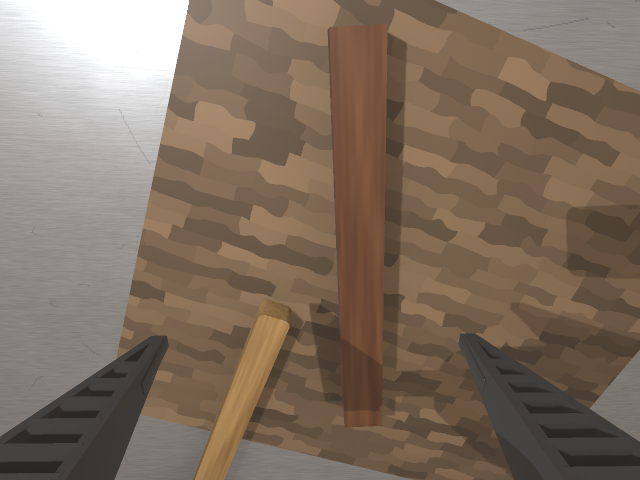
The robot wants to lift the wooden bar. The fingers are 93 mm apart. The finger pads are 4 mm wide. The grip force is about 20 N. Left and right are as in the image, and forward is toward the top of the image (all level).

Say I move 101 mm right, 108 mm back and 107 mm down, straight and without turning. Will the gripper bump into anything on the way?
Yes.
